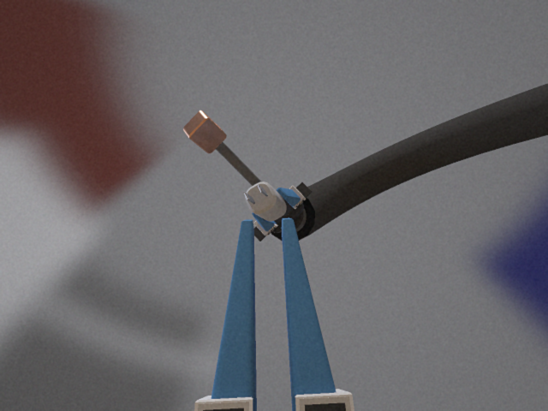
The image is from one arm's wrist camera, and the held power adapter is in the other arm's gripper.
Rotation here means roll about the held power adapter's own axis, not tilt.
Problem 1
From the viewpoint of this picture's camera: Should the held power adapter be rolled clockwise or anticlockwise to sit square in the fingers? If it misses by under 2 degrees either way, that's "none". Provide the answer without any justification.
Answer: Anticlockwise

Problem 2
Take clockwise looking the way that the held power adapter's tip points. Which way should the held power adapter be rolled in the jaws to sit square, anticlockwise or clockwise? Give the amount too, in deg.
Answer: Clockwise, 14.9 degrees

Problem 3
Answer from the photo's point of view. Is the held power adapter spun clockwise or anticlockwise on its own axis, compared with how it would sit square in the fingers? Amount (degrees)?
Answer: Clockwise, 14.9 degrees
